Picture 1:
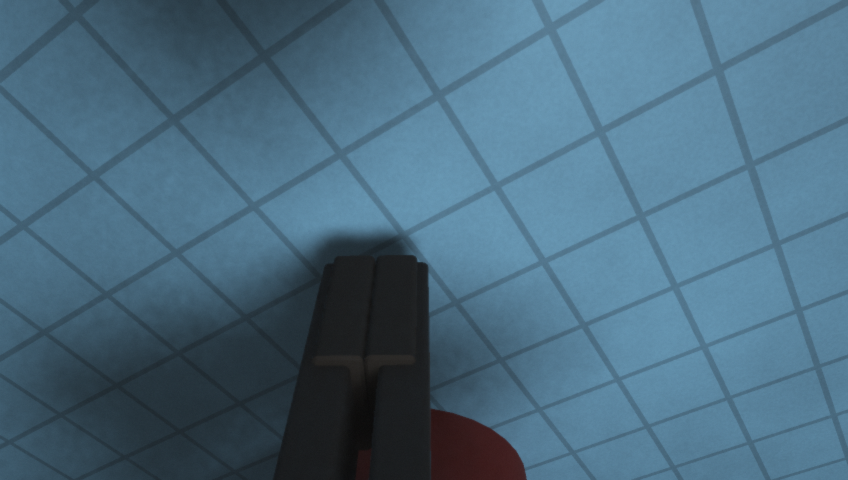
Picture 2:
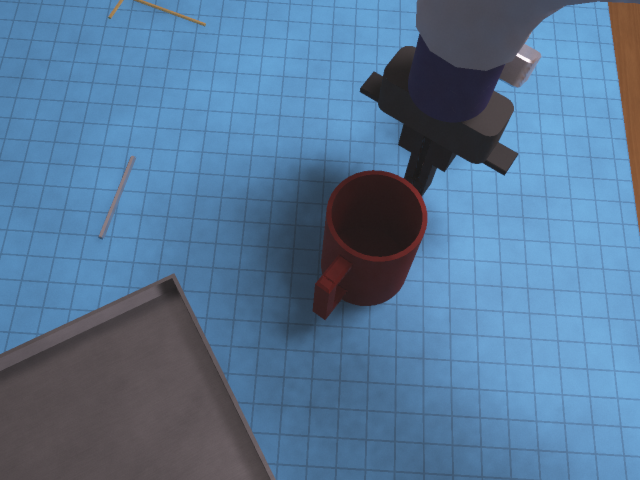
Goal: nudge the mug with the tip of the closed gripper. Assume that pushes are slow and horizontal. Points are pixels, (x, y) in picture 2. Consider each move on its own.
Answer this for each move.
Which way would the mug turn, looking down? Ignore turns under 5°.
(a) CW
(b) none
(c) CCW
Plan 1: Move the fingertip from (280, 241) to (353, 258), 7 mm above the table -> a
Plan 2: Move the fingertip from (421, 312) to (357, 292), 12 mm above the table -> a
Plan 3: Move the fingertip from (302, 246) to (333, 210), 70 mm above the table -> a
